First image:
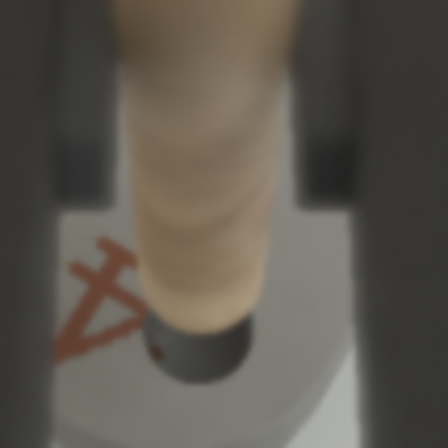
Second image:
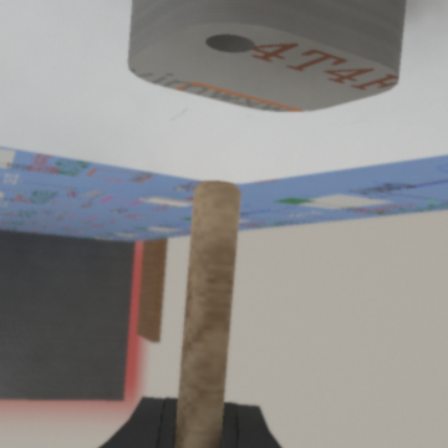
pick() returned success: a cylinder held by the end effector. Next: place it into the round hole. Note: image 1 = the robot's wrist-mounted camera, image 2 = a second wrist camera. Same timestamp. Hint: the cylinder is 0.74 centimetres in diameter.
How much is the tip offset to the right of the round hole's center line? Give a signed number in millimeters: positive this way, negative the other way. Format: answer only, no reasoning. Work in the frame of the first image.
0
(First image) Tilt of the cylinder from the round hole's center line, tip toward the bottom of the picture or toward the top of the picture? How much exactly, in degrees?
0.0°
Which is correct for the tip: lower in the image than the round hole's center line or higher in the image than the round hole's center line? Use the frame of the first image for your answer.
Lower
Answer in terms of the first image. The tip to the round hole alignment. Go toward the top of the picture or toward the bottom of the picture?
Up
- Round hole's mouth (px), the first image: (198, 329)
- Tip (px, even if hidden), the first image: (201, 275)
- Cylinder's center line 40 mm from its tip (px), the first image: (204, 27)
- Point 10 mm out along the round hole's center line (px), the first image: (198, 292)
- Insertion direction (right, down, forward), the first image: [0.00, 0.39, 0.92]
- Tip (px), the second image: (218, 183)
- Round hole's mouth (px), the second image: (230, 43)
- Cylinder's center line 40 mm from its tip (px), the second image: (198, 436)
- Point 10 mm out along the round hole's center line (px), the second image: (224, 108)
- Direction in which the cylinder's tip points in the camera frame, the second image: [0.08, -1.00, -0.06]
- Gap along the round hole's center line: 22 mm
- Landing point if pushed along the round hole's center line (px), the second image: (229, 39)
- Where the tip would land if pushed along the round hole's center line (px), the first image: (199, 358)
